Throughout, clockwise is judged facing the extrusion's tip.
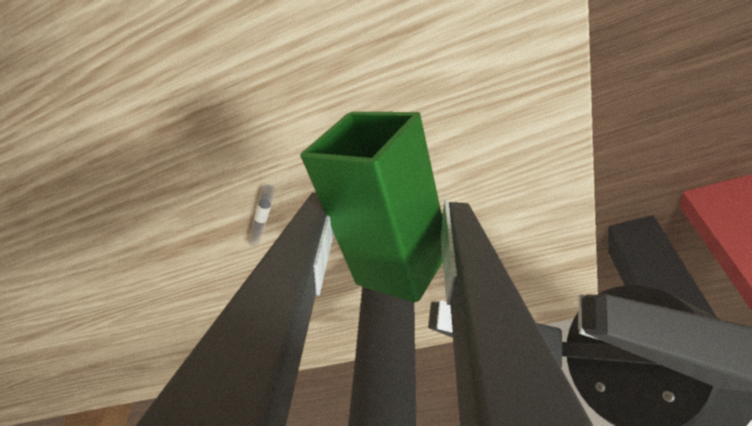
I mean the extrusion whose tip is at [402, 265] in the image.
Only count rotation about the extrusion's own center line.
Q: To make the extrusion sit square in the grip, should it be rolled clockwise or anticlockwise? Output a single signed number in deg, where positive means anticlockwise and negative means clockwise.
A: -28
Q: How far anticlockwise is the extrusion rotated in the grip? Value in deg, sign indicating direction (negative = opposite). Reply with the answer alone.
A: +28
